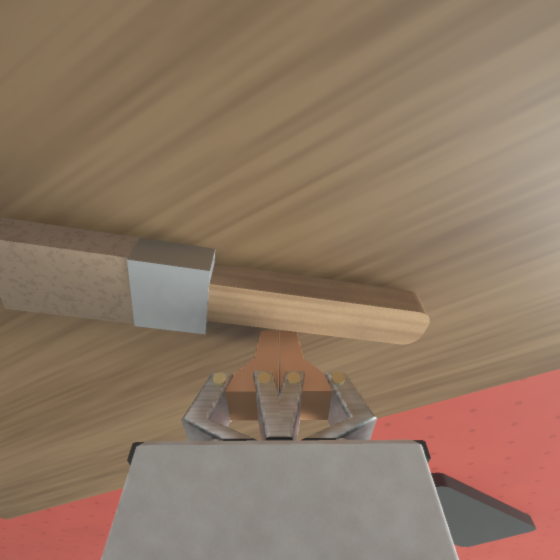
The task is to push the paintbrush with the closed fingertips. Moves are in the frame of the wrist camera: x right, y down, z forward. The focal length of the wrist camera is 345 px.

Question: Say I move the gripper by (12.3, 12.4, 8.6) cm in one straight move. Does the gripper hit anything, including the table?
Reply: No
